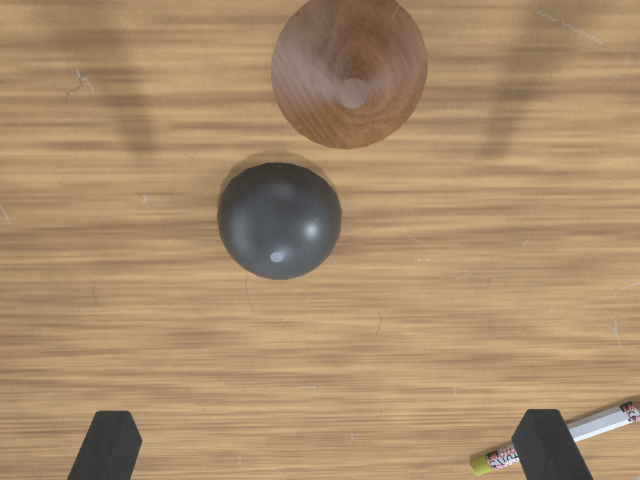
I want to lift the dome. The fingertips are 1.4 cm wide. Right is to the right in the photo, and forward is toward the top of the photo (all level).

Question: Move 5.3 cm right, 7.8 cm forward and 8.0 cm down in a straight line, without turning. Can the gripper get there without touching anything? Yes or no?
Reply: No
